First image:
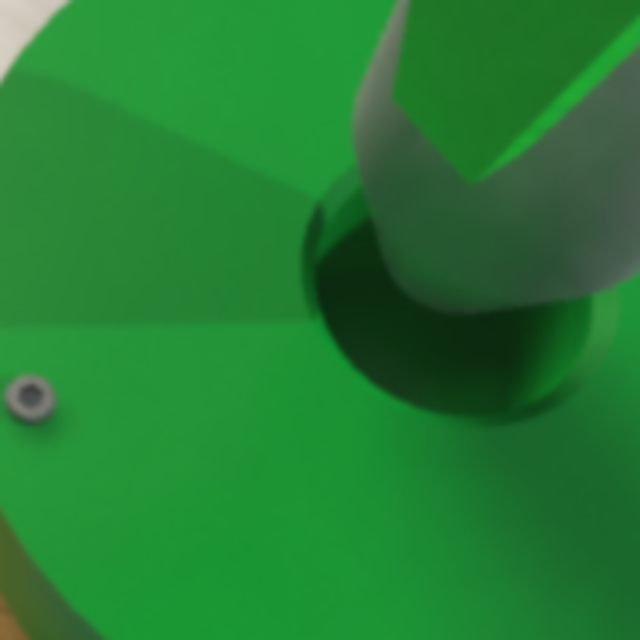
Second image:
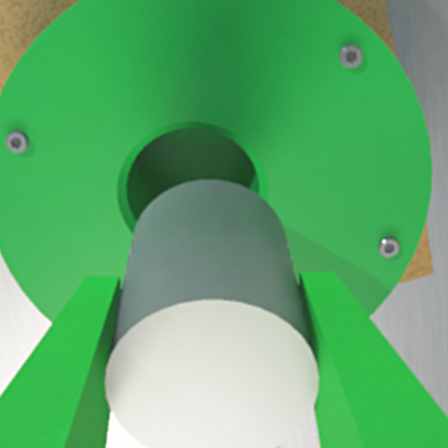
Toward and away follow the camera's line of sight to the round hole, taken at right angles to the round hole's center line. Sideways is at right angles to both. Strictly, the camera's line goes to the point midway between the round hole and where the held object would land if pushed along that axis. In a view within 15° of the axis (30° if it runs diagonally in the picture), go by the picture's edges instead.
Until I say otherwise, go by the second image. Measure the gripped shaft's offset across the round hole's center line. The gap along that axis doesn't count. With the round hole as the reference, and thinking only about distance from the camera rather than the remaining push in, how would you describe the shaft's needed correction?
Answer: Closer to the camera
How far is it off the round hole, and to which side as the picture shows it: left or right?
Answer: 3.6 mm to the right
